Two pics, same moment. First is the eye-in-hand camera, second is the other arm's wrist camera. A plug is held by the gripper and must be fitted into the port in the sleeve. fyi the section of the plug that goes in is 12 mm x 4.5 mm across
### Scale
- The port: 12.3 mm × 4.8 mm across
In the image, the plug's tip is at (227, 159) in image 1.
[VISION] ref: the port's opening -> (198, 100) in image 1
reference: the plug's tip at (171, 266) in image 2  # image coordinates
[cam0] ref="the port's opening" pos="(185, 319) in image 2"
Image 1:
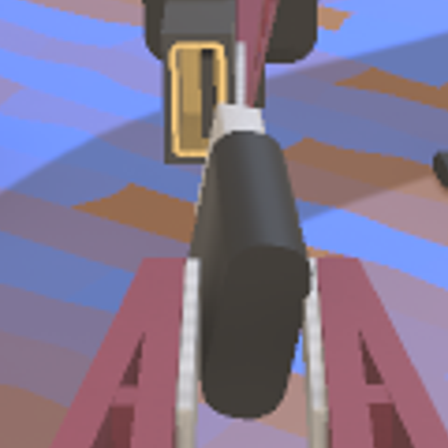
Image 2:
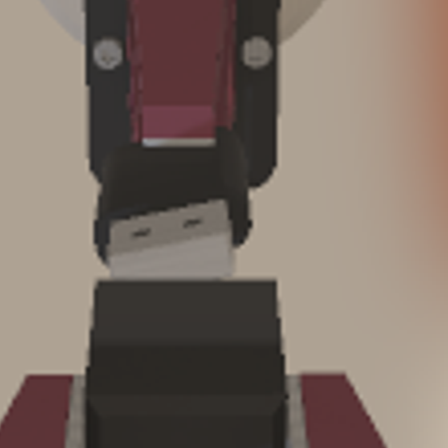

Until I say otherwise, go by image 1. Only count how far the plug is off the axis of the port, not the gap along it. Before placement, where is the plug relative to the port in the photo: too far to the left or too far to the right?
It's too far to the right.
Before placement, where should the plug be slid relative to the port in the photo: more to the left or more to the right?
It should be slid more to the left.
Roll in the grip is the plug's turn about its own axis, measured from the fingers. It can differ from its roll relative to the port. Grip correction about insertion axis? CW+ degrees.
-12°
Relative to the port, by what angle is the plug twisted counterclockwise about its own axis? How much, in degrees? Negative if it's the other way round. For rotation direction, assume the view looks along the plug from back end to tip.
-12
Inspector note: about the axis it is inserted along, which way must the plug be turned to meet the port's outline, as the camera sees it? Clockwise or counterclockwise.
counterclockwise
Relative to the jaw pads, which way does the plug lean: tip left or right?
Left
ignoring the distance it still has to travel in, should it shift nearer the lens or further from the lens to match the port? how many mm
further from the lens, 1.7 mm
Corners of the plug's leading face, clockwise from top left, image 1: (217, 101), (261, 108), (237, 215), (194, 209)
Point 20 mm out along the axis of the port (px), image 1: (192, 170)
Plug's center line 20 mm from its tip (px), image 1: (241, 243)
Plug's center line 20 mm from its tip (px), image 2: (172, 208)
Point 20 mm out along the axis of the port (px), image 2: (185, 234)
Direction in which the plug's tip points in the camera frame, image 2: [-0.02, 0.40, -0.92]
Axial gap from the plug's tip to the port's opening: 20.6 mm
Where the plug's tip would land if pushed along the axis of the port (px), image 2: (169, 357)
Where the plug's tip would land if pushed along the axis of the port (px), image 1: (230, 88)
